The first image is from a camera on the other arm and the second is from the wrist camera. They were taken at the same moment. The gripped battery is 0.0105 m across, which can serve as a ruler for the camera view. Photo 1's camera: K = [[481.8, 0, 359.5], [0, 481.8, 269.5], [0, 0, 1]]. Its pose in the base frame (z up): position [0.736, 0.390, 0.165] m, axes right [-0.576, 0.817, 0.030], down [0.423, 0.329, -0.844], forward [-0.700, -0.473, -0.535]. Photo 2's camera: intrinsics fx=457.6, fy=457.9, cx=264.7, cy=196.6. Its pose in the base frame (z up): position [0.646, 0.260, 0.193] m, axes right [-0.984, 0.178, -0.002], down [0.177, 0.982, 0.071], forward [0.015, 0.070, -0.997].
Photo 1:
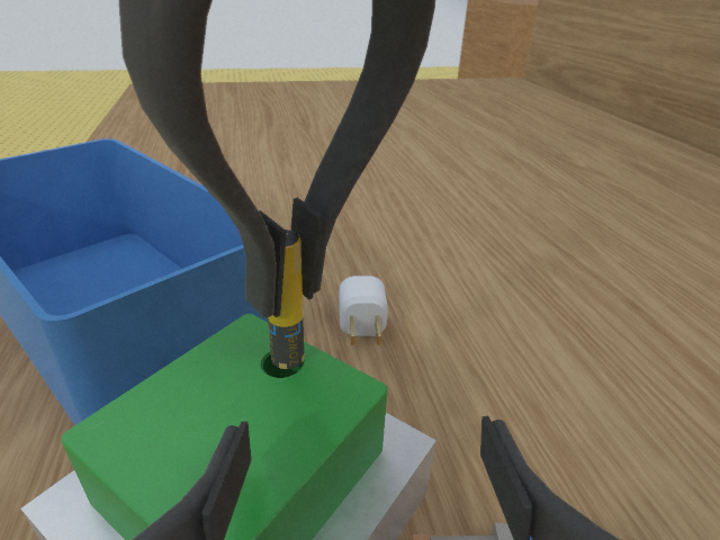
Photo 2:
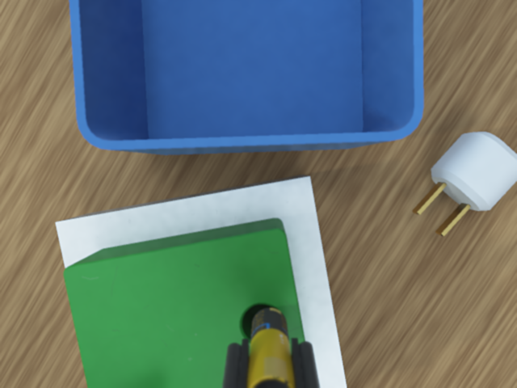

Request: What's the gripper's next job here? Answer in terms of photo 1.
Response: Move the gripped battery 1.8 mm to the left and 1.4 mm toward the viewer. Then slide it straight in.
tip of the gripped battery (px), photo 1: (287, 358)
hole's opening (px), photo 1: (282, 362)
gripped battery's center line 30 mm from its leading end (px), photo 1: (283, 280)
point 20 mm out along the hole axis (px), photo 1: (278, 312)
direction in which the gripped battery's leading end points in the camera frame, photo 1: [-0.04, 0.84, 0.54]
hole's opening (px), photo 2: (261, 324)
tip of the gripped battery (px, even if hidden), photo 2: (269, 324)
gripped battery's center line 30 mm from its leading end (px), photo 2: (270, 369)
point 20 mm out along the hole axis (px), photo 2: (261, 351)
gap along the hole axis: 0.2 mm
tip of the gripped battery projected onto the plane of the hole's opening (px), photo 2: (269, 324)
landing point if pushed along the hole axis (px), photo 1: (287, 358)
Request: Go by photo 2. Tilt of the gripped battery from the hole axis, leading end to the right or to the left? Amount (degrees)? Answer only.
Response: 0 degrees
